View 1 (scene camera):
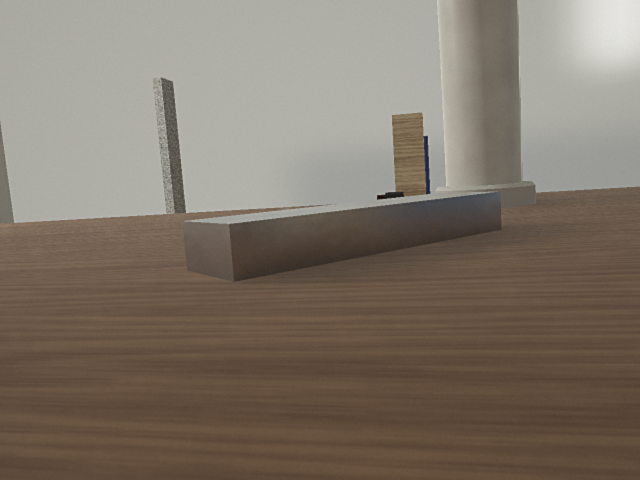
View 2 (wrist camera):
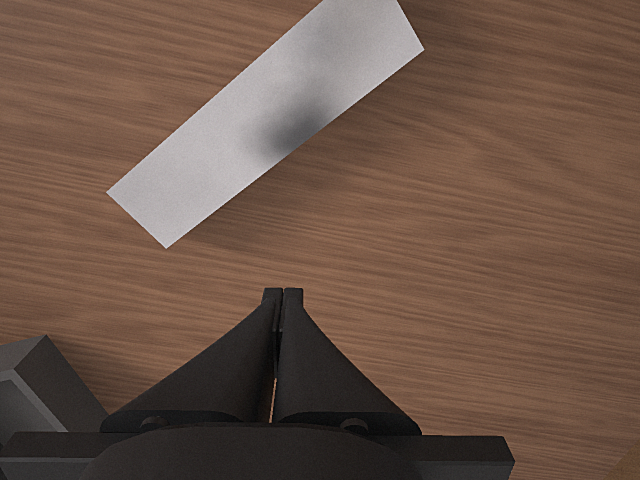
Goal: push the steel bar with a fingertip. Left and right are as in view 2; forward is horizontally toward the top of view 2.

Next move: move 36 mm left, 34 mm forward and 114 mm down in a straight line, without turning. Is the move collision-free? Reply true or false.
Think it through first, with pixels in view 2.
Path of the gripper's tip: [284, 310] to [233, 135]
Height above the table: 115 mm to 1 mm
After 102 mm, a finger hits the steel bar at [227, 138].
Answer: false
